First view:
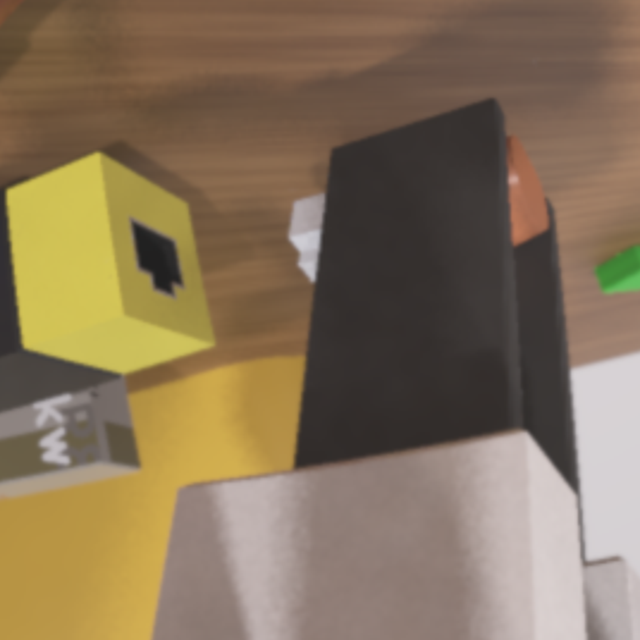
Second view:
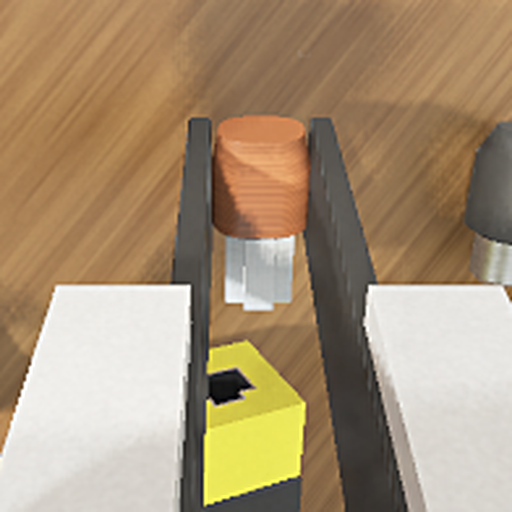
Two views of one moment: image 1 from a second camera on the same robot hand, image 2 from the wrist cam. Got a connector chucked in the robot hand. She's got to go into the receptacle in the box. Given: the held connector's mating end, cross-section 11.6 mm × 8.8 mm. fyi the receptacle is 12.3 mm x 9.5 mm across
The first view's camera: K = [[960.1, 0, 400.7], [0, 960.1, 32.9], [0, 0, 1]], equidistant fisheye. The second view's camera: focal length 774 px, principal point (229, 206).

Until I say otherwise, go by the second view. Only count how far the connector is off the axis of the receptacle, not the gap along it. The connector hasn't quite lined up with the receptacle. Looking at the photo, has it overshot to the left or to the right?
It has overshot to the right.
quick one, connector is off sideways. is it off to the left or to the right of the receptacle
to the right
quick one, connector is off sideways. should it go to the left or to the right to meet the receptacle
to the left
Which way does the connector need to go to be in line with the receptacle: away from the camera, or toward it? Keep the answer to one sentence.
It needs to go away from the camera.
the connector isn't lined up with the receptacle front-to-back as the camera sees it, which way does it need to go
back, away from the camera
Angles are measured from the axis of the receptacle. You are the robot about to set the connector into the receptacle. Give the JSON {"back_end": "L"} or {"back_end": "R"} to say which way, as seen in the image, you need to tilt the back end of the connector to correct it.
{"back_end": "R"}
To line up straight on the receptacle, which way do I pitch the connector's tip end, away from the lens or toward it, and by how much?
Toward the lens, 9°
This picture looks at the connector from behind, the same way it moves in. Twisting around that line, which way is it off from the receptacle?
Clockwise.
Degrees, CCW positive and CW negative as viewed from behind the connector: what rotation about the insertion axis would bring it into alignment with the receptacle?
26°
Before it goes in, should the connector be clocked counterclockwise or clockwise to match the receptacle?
counterclockwise
